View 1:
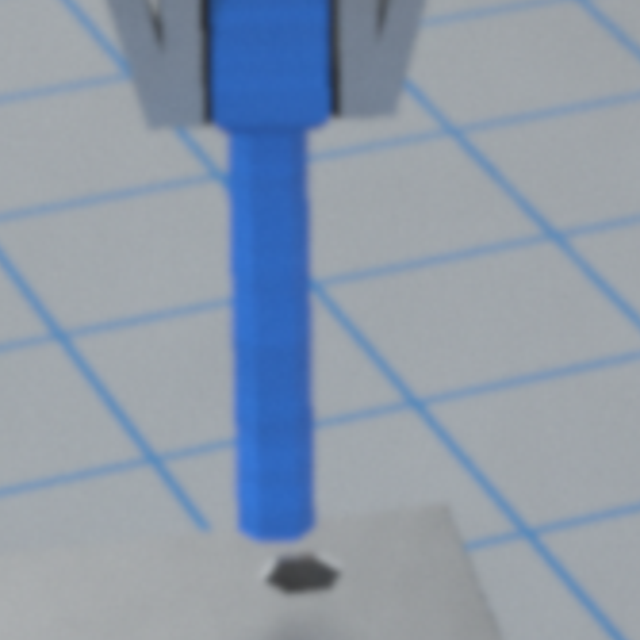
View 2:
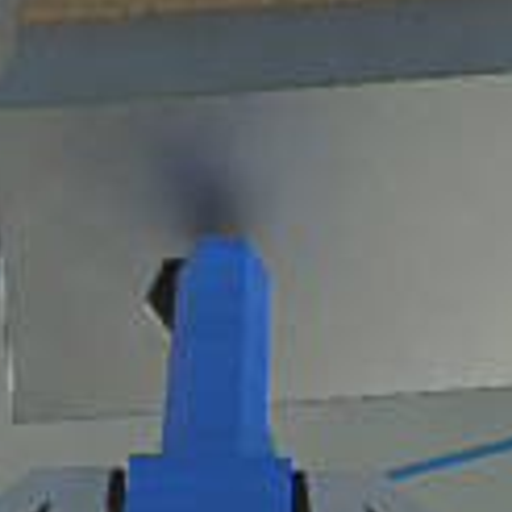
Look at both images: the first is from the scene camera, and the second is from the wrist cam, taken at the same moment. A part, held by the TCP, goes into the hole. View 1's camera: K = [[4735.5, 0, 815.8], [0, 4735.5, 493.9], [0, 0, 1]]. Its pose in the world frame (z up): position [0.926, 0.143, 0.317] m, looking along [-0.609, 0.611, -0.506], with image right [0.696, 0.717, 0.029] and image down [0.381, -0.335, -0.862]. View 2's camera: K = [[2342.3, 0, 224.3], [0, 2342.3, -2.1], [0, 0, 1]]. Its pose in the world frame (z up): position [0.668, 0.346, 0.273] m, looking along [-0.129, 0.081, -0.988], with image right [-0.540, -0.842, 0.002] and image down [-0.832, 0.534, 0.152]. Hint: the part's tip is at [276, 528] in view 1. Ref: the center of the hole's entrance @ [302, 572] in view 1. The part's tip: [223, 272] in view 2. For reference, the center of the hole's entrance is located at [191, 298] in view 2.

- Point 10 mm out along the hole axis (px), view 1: [299, 481]
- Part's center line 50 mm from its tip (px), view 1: [265, 8]
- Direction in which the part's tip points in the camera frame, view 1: [-0.02, 0.92, 0.39]
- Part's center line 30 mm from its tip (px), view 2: [213, 447]
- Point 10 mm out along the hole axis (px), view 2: [189, 333]
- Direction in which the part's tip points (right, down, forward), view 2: [0.02, -0.28, 0.96]
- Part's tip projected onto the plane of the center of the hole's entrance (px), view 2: [222, 248]
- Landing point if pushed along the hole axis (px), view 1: [278, 599]

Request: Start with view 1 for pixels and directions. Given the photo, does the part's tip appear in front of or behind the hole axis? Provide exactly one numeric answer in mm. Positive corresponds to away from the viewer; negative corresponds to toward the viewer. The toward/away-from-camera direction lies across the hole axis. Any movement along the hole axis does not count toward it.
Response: -5

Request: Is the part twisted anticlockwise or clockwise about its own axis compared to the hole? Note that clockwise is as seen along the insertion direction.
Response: Clockwise

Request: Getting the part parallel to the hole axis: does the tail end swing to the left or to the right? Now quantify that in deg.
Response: Left, 1°

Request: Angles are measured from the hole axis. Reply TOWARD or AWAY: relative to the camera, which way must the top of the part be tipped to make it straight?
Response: TOWARD

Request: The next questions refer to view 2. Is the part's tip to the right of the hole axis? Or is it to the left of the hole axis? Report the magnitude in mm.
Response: Right, 3 mm

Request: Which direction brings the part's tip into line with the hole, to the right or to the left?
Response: Left
